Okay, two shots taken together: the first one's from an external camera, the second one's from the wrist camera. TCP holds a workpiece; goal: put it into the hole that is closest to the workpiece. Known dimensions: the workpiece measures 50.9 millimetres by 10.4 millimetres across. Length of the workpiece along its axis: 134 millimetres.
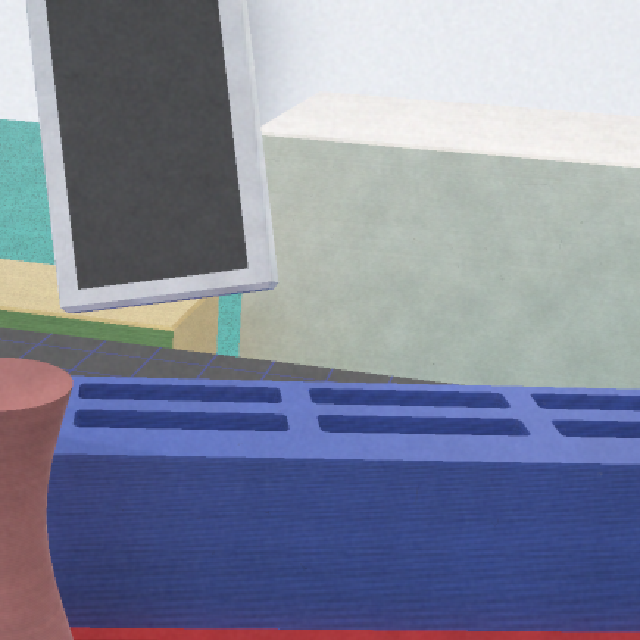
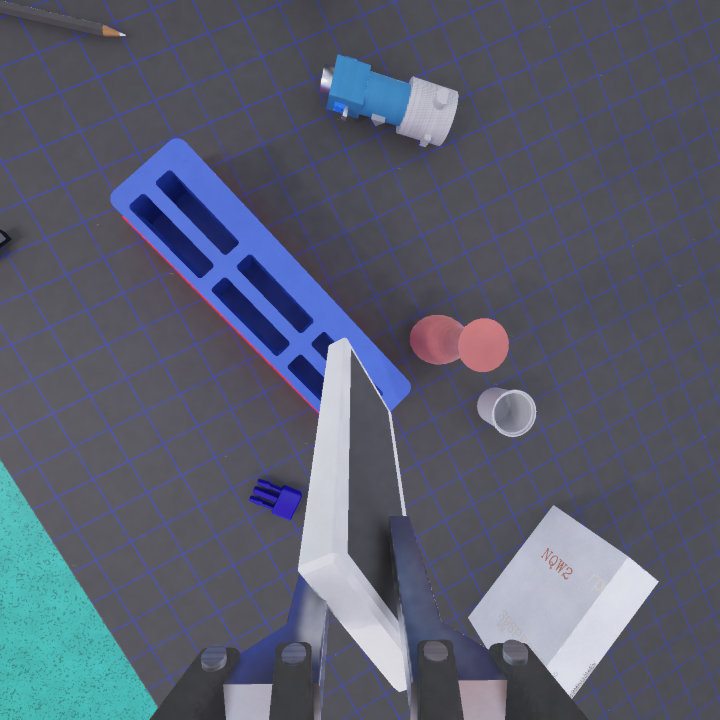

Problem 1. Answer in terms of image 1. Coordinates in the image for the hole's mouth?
(181, 420)

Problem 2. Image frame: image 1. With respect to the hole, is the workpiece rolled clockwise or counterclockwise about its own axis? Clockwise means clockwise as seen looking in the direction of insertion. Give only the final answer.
clockwise

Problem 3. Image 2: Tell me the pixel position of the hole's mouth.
(347, 369)

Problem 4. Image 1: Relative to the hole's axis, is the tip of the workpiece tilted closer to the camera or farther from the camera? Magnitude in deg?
closer, 19°

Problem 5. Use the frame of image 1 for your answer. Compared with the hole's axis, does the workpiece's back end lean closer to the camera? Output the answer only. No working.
no

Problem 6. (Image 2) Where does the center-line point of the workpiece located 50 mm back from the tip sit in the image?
(362, 435)

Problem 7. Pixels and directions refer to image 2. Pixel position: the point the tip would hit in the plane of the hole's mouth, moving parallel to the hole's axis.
(352, 373)

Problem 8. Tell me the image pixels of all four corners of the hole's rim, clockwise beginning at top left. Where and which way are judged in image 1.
(75, 409), (285, 414), (290, 431), (72, 427)

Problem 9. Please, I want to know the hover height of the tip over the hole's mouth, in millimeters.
29.9 mm

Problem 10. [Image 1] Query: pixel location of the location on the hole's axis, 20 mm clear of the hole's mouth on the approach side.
(184, 341)

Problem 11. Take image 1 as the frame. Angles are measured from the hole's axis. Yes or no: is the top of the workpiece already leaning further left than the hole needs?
yes

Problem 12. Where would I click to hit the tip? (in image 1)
(169, 301)

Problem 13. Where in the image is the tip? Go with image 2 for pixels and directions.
(360, 380)

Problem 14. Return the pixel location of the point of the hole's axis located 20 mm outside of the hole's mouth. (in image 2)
(352, 373)

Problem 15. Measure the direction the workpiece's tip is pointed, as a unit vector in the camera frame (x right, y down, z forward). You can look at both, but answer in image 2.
[-0.01, -0.39, 0.92]

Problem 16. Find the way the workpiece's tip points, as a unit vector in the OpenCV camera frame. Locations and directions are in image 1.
[0.11, 0.99, 0.00]

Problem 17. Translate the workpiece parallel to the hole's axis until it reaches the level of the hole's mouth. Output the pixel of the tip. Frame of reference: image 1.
(166, 420)

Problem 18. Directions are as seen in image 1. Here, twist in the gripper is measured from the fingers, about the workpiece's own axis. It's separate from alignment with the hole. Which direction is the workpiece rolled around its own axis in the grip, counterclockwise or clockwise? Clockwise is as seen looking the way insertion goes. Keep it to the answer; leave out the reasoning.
counterclockwise

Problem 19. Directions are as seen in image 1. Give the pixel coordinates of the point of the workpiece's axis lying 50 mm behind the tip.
(145, 88)
